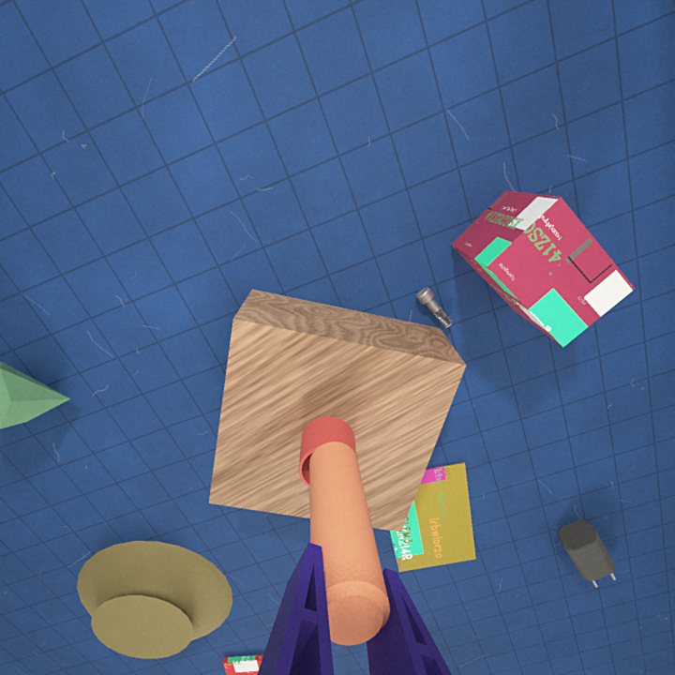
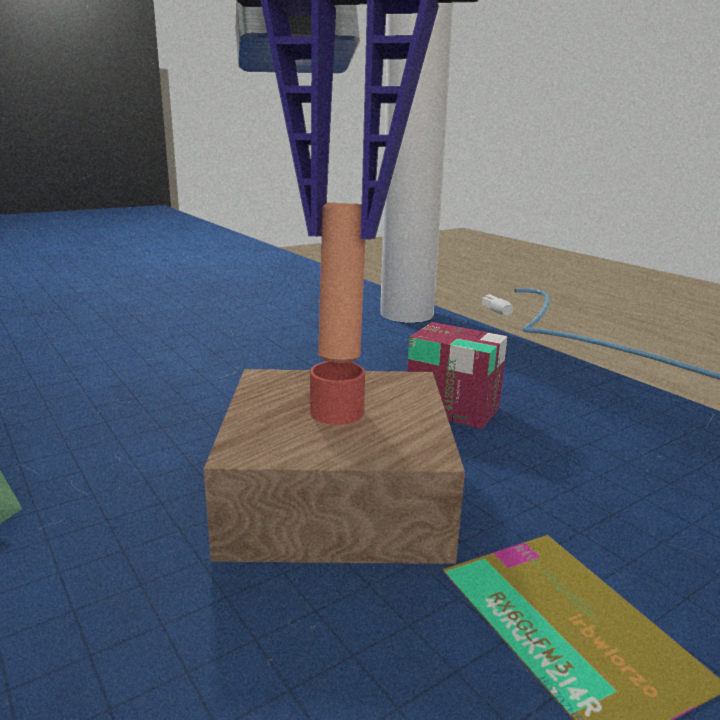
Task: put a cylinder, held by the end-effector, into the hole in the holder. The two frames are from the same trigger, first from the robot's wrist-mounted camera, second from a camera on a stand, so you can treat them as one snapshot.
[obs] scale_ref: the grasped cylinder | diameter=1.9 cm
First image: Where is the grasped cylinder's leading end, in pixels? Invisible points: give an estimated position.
(333, 460)

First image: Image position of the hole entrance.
(328, 470)

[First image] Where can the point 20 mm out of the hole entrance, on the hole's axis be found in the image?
(328, 507)

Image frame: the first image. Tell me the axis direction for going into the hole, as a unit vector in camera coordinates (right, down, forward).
[-0.02, -0.39, 0.92]

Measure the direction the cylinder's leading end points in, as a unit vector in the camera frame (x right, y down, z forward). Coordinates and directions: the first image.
[-0.07, -0.25, 0.96]

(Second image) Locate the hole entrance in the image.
(337, 370)

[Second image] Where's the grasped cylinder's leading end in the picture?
(339, 358)

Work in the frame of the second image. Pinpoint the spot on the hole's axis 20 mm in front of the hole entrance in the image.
(338, 327)

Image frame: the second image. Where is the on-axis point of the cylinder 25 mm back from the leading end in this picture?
(341, 303)

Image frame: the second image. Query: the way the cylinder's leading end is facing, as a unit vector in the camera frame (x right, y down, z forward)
[-0.04, 0.97, 0.22]

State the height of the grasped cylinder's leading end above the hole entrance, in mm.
3

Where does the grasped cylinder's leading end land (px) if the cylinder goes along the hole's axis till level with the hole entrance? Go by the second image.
(339, 364)

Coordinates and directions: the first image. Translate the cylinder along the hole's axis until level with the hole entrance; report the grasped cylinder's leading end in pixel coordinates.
(333, 456)

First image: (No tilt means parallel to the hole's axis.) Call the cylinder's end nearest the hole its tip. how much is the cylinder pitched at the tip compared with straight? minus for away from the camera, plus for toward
-8°

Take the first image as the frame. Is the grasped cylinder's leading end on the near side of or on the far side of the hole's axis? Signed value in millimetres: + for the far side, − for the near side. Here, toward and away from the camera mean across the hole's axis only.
-7

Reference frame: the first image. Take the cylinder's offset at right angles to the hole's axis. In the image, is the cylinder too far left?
No

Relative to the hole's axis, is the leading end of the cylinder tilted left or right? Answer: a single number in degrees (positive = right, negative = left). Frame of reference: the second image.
-1

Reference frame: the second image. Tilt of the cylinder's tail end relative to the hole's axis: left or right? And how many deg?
1° right
